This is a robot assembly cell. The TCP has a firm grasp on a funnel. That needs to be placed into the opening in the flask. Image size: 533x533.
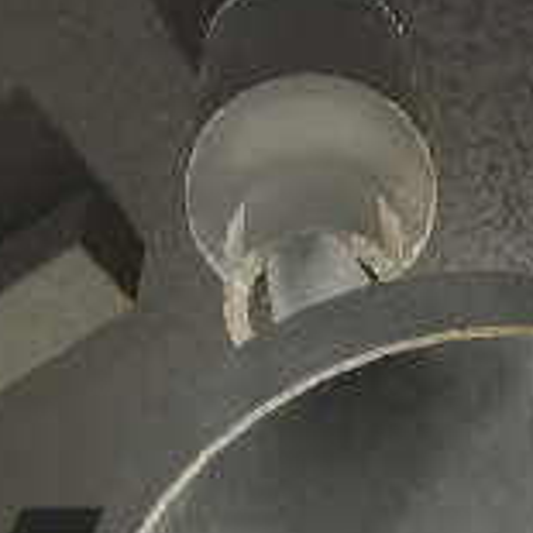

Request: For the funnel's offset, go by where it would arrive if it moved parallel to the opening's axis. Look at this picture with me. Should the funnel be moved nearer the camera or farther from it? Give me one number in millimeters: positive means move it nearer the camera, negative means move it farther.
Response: -5.8 mm
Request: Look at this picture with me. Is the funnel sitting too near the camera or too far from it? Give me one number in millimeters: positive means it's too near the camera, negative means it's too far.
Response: +5.8 mm
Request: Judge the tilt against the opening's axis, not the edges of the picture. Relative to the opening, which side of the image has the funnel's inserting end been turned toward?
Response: Left
